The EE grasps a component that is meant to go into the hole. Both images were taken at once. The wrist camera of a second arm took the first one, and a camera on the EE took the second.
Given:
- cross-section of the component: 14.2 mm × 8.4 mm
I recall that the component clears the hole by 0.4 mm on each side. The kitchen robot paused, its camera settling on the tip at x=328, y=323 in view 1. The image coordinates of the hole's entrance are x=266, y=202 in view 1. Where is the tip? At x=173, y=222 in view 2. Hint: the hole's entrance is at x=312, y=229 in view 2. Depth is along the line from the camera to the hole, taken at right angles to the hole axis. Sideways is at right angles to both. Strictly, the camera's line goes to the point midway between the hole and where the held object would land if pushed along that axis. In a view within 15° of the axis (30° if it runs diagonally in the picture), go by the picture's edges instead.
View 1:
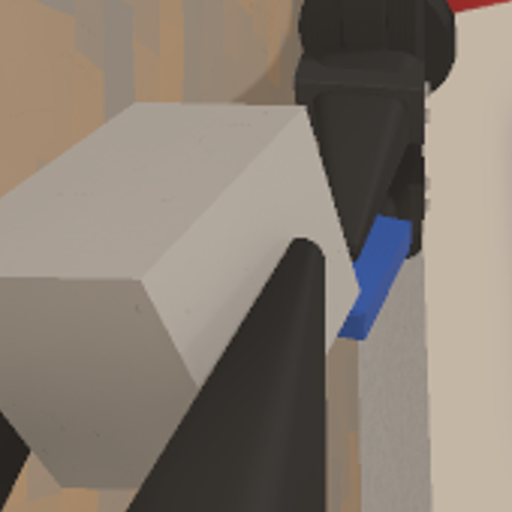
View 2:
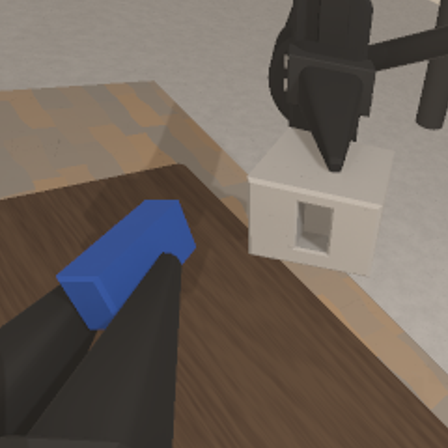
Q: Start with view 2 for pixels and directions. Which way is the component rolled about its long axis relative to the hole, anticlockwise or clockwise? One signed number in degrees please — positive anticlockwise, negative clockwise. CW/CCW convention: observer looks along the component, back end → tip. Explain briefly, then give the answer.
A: Across its tip, its midline runs from x=164, y=201 to x=181, y=243
Matched to the hole, that would run from x=170, y=201 to x=176, y=242
So it's rolled about 13° anticlockwise
Answer: +13
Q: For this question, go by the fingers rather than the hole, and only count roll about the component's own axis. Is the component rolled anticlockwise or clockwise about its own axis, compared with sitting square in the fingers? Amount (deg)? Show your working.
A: Across its tip, its midline runs from x=164, y=201 to x=181, y=243
Square in the fingers, that would run from x=166, y=201 to x=180, y=243
So it's rolled about 3° anticlockwise
Answer: anticlockwise, 3°
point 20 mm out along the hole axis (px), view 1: x=314, y=145
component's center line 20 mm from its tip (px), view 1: x=362, y=263
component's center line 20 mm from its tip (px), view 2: x=130, y=266
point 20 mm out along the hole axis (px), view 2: x=294, y=270
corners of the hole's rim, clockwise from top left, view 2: x=297, y=203, x=331, y=210, x=326, y=254, x=294, y=248
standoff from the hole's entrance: 7.8 mm
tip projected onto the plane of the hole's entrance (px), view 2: x=186, y=209
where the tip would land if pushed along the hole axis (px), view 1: x=312, y=350
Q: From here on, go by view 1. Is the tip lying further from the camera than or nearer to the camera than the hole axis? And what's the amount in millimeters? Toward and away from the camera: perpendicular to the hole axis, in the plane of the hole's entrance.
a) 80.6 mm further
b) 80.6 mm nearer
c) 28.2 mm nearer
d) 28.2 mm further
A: d
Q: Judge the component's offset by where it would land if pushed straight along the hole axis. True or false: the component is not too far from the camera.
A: False
